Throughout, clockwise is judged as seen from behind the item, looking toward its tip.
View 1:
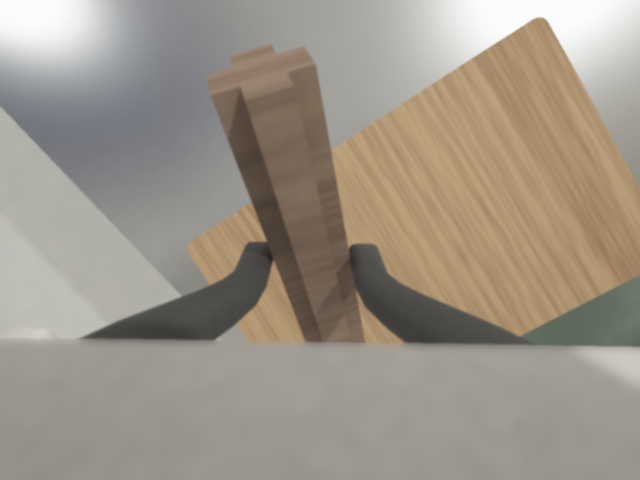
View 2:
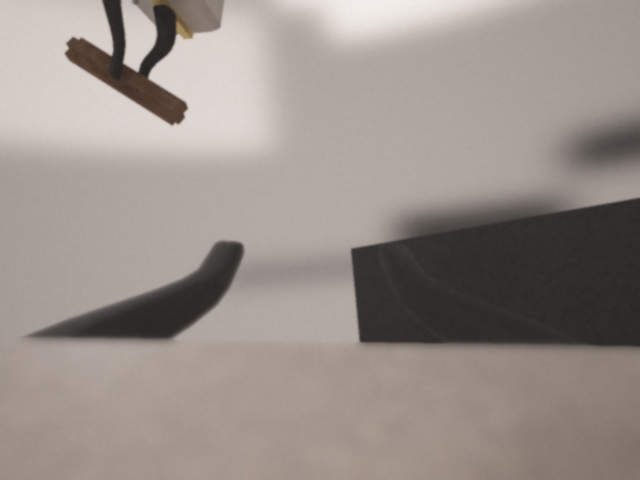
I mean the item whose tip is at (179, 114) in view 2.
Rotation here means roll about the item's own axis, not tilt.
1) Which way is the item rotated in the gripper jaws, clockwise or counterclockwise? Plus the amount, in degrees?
counterclockwise, 16°
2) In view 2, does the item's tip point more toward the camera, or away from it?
toward
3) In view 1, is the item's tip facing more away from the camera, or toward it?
away
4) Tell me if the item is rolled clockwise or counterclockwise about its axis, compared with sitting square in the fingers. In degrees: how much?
counterclockwise, 16°
